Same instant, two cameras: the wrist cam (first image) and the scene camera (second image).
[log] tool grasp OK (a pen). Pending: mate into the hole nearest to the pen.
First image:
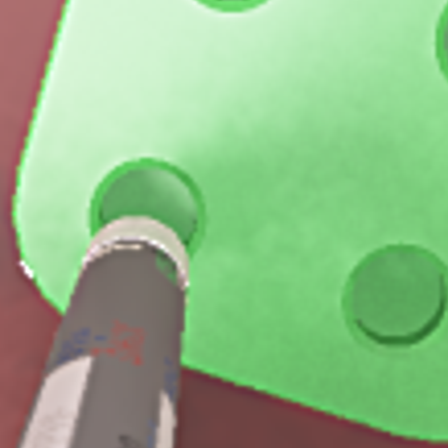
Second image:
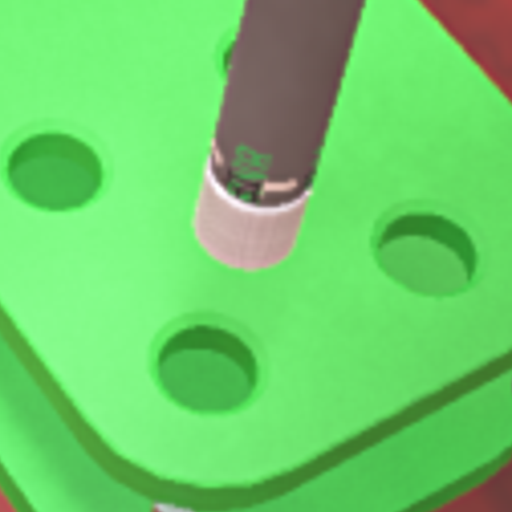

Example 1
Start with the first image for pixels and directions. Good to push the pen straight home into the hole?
Yes. It's lined up and straight, so slide it straight in.
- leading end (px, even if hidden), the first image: (136, 267)
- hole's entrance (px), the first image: (147, 218)
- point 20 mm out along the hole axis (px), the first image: (139, 253)
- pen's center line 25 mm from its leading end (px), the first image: (123, 327)
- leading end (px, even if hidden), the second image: (244, 231)
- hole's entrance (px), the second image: (208, 363)
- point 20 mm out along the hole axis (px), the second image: (234, 265)
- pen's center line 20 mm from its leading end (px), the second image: (274, 116)
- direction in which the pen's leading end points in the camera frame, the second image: [-0.03, 0.58, 0.81]
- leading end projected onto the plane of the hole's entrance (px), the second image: (210, 364)
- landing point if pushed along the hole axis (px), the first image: (147, 220)
